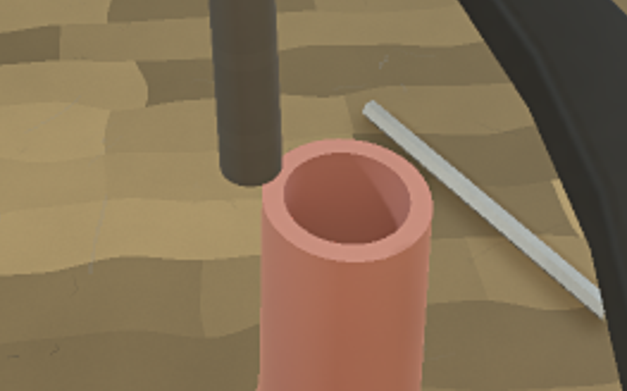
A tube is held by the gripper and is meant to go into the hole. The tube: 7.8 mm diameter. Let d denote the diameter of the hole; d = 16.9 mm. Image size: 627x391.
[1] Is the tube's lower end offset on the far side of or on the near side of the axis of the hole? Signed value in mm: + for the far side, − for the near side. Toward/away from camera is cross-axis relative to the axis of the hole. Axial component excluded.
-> -9
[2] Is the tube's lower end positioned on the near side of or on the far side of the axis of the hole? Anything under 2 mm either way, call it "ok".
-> near side
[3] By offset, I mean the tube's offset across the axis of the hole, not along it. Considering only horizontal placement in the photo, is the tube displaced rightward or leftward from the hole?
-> It's displaced leftward.
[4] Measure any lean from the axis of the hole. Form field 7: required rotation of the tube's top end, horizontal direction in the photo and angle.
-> Right, 3°
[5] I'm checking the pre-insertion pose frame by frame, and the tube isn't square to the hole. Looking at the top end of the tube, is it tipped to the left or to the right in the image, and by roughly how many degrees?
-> To the left, about 3°
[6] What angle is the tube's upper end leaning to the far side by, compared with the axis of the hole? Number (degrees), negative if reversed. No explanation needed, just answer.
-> -2
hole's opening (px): [346, 196]
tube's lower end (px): [251, 163]
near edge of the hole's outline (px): [348, 244]
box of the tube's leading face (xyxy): [219, 141, 282, 186]
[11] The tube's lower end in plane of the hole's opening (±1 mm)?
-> no
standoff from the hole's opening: 12 mm
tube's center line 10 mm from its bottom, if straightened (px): [251, 95]
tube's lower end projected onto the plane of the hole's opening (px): [250, 243]
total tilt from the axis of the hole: 3°
